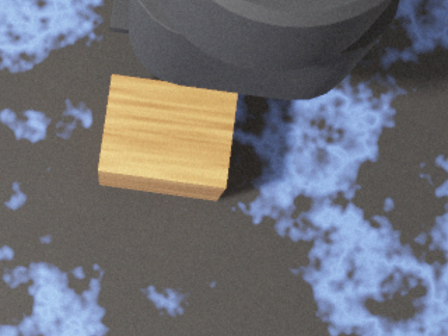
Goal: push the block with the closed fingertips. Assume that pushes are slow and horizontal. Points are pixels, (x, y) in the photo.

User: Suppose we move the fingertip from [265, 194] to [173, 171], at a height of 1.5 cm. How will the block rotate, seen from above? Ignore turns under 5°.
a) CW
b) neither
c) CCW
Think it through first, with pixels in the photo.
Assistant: In the photo, it goes mostly left.
The center of mass is at [166, 139].
The push's line passes below the center of mass.
Pushing left, below the center of mass, turns it clockwise.
Answer: a
